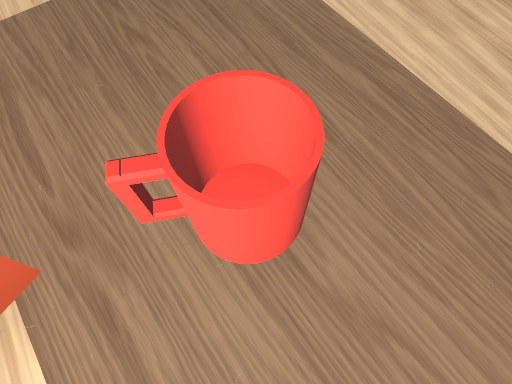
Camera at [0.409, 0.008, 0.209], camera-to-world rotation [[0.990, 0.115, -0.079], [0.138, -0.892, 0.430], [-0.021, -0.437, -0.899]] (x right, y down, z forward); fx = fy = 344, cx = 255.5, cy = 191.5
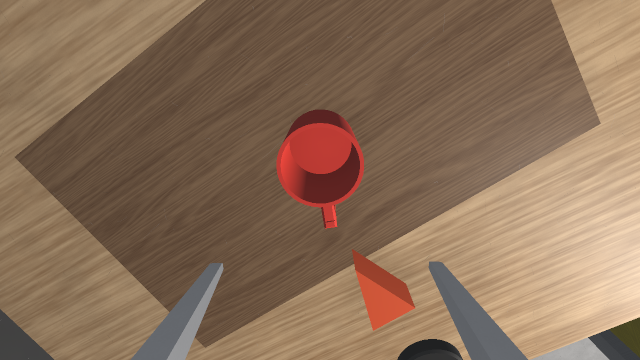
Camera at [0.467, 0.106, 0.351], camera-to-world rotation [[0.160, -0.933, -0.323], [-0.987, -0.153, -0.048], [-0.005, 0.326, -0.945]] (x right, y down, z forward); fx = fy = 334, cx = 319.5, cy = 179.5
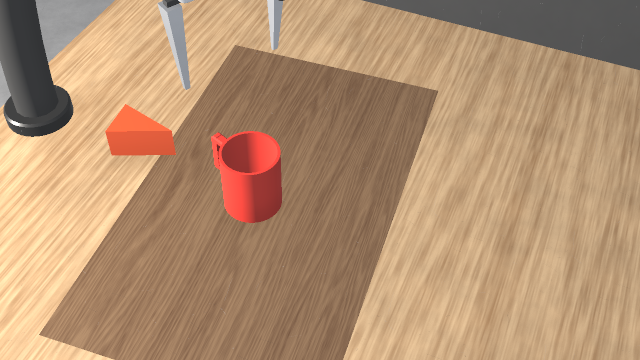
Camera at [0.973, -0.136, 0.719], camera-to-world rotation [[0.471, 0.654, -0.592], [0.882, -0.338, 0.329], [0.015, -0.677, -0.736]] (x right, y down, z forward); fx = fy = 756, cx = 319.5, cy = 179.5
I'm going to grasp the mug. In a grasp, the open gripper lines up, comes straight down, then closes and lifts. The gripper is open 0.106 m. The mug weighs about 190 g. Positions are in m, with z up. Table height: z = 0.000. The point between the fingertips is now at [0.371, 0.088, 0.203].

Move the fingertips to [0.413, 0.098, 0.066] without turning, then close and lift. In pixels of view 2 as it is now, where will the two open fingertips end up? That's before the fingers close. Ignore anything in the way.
[258, 131] and [382, 130]

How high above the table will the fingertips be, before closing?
0.066 m

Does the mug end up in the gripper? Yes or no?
No
